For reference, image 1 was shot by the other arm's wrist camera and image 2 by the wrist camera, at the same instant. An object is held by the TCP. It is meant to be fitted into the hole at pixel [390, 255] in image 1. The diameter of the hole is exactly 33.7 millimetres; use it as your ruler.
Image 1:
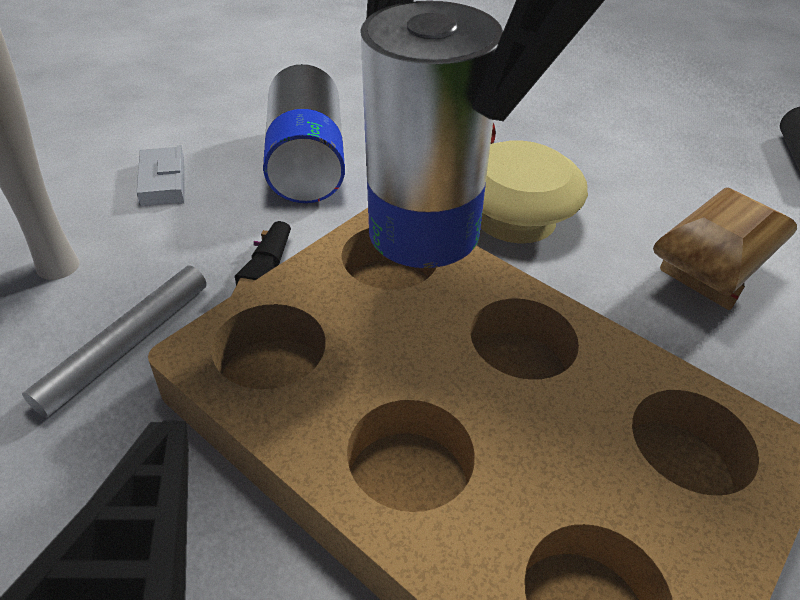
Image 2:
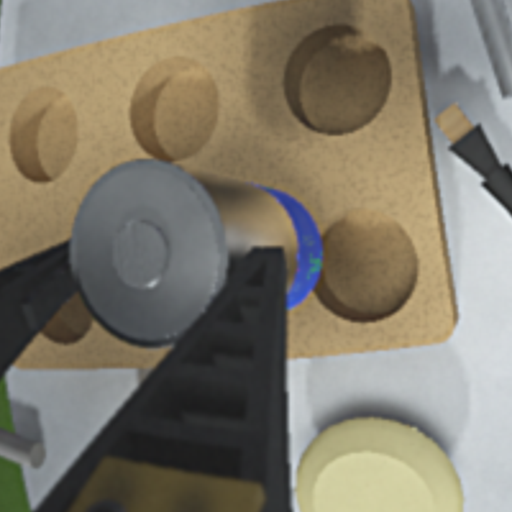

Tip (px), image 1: (424, 230)
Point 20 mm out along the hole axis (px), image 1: (392, 209)
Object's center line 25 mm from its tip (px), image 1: (426, 160)
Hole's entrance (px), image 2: (361, 266)
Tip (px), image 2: (261, 251)
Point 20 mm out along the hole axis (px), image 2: (344, 273)
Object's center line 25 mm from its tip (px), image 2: (223, 252)
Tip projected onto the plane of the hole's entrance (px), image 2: (294, 245)
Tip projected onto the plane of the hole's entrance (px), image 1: (418, 294)
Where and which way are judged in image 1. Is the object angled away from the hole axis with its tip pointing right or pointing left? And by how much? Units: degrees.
3° right
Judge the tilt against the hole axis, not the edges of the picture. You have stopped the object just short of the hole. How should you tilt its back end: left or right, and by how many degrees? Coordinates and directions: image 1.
Right, 3°
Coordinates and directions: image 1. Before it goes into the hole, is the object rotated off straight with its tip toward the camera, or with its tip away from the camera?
It's rotated with its tip away from the camera.
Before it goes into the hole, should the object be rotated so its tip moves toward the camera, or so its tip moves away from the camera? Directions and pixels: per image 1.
It should be rotated so its tip moves toward the camera.
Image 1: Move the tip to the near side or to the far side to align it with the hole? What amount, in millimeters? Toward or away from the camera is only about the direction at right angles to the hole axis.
18.4 mm to the far side
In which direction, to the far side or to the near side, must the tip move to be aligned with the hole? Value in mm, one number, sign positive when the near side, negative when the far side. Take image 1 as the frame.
-18.4
